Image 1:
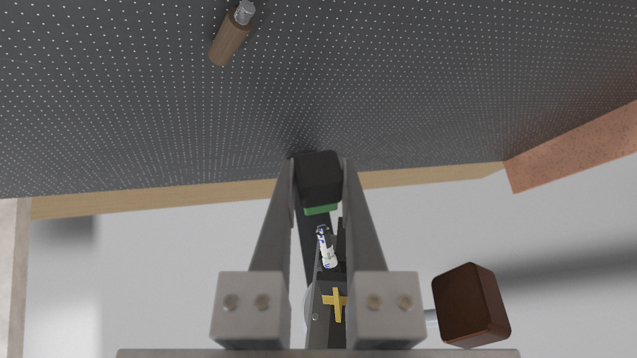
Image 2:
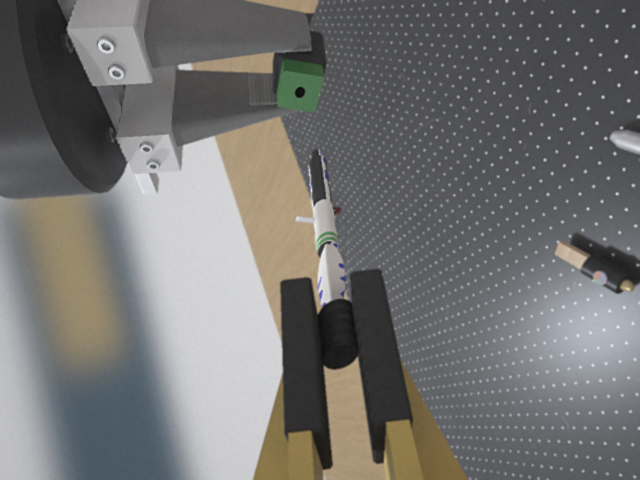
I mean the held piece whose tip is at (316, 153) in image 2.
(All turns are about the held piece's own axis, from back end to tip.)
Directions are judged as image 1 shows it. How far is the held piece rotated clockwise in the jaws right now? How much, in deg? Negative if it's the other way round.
-19

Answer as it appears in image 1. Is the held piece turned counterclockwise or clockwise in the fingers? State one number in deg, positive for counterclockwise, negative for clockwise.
19
